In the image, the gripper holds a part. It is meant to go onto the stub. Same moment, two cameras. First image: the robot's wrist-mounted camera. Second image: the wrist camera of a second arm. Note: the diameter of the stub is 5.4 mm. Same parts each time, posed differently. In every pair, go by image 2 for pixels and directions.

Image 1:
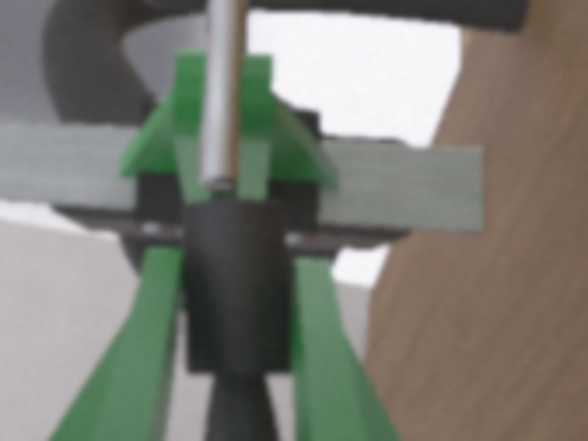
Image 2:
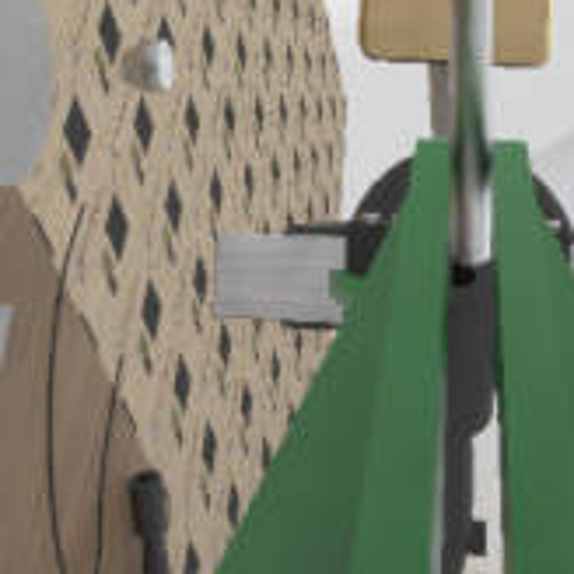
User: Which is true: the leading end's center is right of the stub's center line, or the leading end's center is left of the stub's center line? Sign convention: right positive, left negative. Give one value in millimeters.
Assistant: -2.2

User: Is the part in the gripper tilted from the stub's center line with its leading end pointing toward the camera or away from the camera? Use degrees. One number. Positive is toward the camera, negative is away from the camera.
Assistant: -4

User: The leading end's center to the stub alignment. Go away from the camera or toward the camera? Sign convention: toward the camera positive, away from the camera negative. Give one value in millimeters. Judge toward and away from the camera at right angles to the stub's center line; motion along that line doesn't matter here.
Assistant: -1.0

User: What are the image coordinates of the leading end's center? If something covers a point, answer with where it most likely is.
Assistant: (455, 274)

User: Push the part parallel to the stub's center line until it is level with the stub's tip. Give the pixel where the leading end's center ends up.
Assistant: (455, 258)

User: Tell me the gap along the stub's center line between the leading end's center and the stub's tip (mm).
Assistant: 2.6 mm

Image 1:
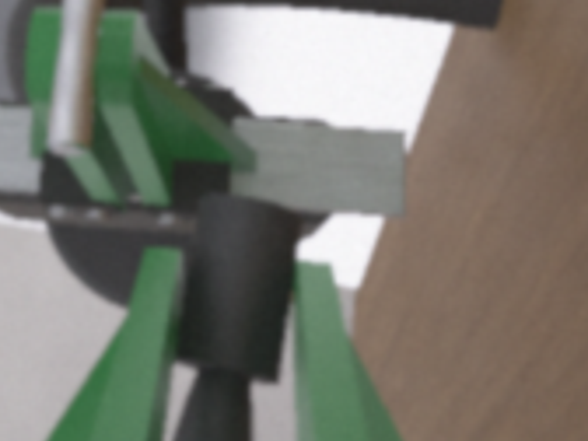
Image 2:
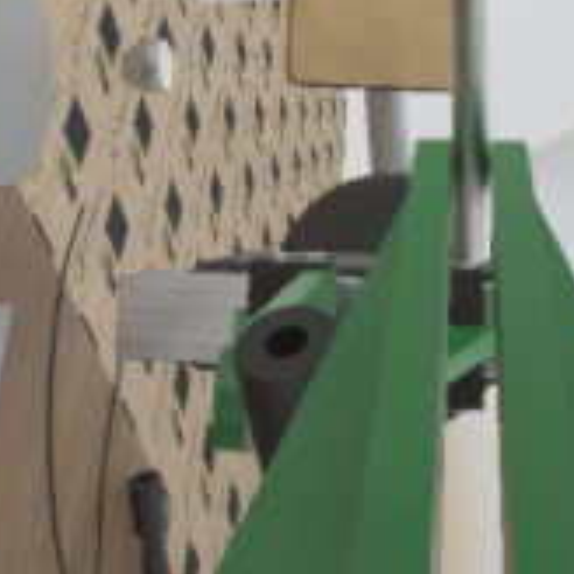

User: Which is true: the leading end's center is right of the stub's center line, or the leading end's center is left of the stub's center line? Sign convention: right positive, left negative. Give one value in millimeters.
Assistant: -25.6

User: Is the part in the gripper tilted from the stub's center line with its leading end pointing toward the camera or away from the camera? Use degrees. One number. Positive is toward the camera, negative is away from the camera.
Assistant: -1

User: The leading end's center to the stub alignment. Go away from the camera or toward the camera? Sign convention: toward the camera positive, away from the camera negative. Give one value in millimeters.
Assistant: -13.6

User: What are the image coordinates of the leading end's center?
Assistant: (286, 341)

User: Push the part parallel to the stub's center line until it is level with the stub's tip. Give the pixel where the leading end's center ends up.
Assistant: (285, 328)

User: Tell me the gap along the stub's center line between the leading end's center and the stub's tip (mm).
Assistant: 2.2 mm

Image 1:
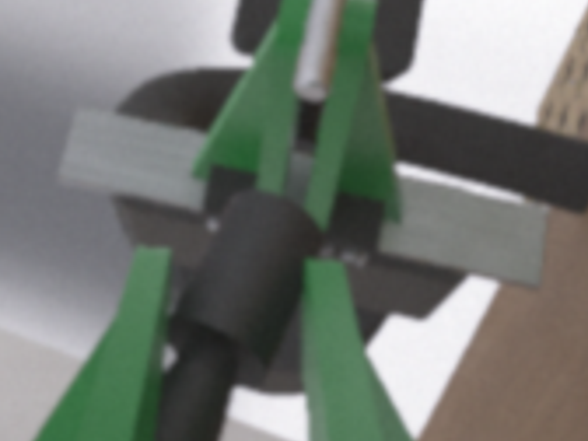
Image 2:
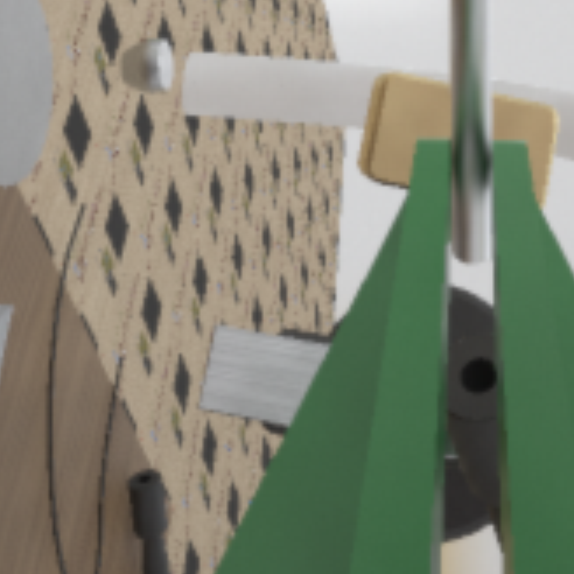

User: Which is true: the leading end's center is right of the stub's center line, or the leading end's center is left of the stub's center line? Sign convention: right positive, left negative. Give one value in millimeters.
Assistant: +1.1

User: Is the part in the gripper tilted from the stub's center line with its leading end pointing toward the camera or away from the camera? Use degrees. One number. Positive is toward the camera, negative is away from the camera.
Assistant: +12

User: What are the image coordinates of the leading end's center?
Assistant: (479, 375)

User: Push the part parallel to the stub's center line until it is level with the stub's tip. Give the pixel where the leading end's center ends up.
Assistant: (479, 254)

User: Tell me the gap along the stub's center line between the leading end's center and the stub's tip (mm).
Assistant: 21.7 mm

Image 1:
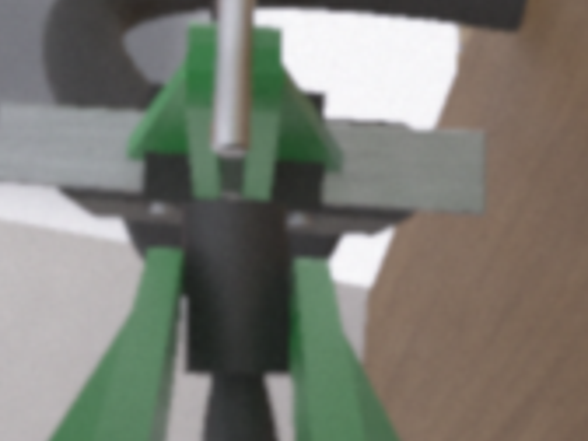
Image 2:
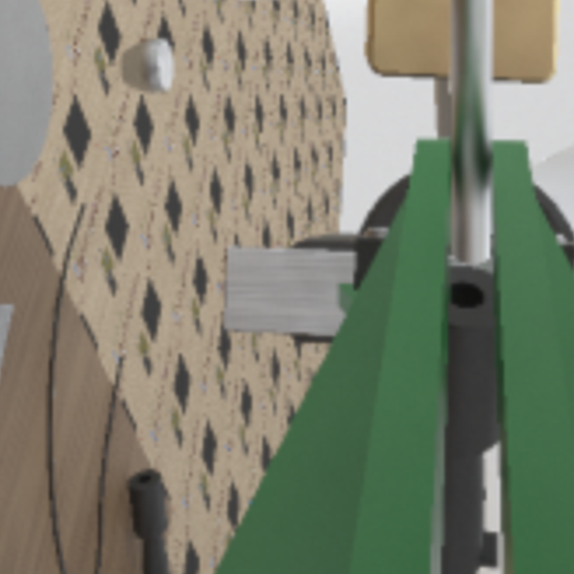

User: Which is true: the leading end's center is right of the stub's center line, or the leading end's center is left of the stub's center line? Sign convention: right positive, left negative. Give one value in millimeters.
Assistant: -0.9

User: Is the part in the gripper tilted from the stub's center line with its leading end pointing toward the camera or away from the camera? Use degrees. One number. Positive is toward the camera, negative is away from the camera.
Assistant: -3

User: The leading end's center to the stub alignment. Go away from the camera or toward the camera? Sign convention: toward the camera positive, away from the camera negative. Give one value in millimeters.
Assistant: +1.1

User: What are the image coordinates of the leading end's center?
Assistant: (465, 295)

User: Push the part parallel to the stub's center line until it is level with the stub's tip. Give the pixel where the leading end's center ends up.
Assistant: (464, 249)

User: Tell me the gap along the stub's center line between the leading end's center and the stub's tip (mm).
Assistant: 8.1 mm

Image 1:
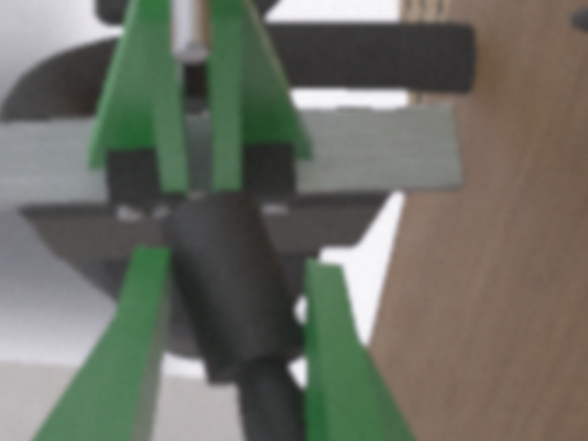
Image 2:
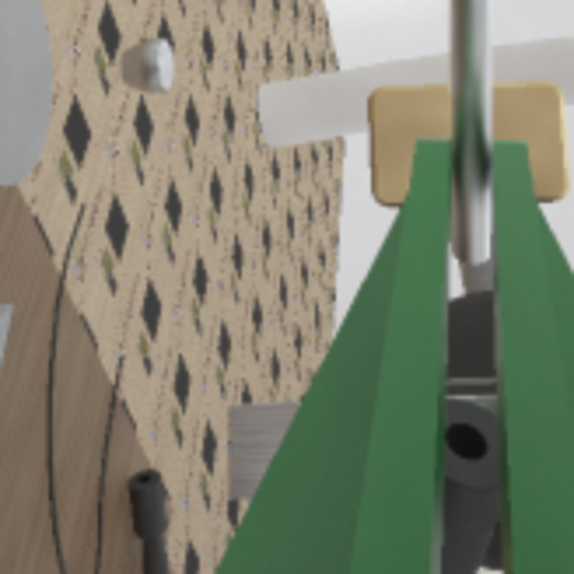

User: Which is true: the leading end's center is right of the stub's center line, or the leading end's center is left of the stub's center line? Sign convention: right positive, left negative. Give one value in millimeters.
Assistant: -0.7

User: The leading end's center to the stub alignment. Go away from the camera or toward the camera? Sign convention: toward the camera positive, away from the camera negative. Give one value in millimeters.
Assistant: -17.5

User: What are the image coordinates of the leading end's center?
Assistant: (466, 441)

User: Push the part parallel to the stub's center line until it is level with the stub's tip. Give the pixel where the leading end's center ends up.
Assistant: (466, 345)

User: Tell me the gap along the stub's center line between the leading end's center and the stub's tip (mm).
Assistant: 15.9 mm

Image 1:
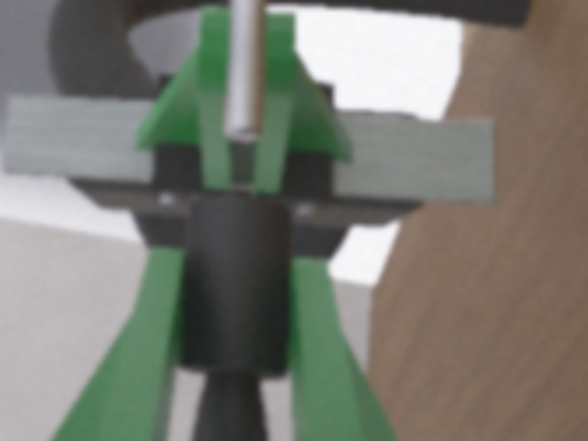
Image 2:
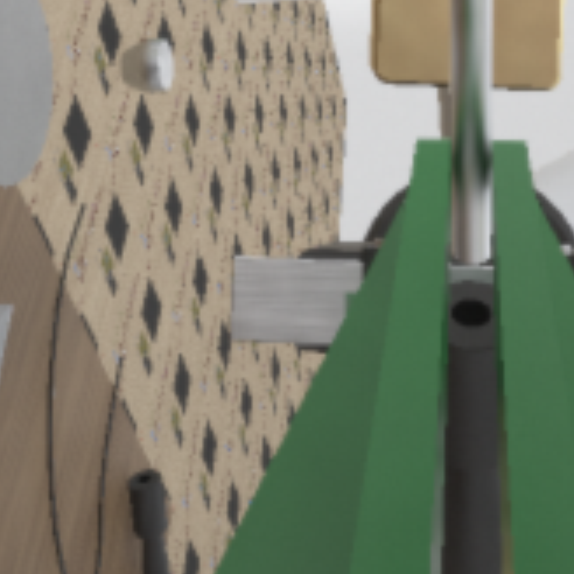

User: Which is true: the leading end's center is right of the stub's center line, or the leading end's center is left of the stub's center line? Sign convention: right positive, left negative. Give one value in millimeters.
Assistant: 0.0

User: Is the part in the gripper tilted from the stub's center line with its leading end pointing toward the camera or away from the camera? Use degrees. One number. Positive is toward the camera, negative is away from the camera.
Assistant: 0

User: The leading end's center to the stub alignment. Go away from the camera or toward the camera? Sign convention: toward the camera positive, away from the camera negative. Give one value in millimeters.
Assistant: 0.0

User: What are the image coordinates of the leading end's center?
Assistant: (471, 313)

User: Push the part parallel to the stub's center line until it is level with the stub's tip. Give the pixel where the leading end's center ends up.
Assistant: (471, 254)

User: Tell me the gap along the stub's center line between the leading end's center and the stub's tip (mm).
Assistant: 10.3 mm
